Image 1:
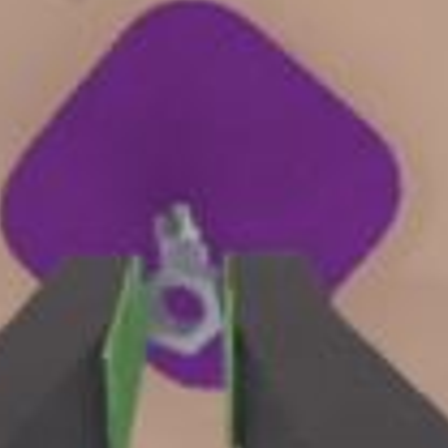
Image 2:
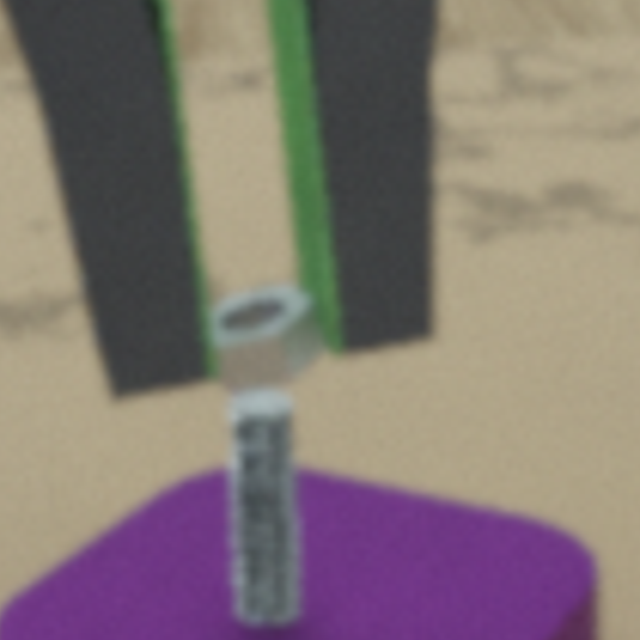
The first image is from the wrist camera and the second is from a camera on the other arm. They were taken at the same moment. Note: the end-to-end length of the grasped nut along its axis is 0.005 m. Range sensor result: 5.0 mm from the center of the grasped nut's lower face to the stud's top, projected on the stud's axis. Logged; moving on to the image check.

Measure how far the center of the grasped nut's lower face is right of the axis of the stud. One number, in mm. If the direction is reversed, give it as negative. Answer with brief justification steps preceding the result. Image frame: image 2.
Leading end at (268, 365), stud at (261, 402)
Gap along the axis ≈ 5.0 mm
Pushed straight on, it lands at (270, 417)
Its miss has a component of 8.7 px right
Scale that way ≈ 11.09 px/mm
Offset = 8.7 / 11.09 = 0.8 mm
Final answer: 0.8
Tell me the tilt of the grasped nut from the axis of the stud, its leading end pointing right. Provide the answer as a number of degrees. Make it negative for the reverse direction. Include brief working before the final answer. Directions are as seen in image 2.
Leading end at (268, 365)
10 mm back along its center line: (237, 265)
If it were straight, that would be at (265, 258)
The difference has a component of 28.2 px left
At about 11.42 px/mm, that's 28.2 / 11.42 = 2.5 mm
Its back end leans asin(2.5 / 10) = 14° that way, so its leading end points right
Final answer: 14
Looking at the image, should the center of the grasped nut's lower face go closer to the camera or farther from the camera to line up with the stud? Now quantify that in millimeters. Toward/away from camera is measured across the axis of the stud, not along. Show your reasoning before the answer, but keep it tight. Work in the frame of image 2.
Image 2: leading end at (268, 365), stud at (261, 402)
Image 1: leading end at (187, 298), stud at (183, 259)
Let g be the gap along the axis, d the offset away from image 2's camera, and s the offset to the right in image 2
s ≈ 0.8 mm
In image 2 it looks 3.2 mm out along the axis: 0.92 g + 0.39 d = 3.2
In image 1 it looks 4.7 mm out along the axis: 0.25 g - 0.91 d + 0.33 s = 4.7
Solving: g = 5.0 mm, d = -3.5 mm
Final answer: 3.5 mm farther
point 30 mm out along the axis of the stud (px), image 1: (199, 334)
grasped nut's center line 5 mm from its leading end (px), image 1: (179, 310)
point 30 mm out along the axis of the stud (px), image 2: (250, 83)
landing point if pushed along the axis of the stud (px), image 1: (185, 286)
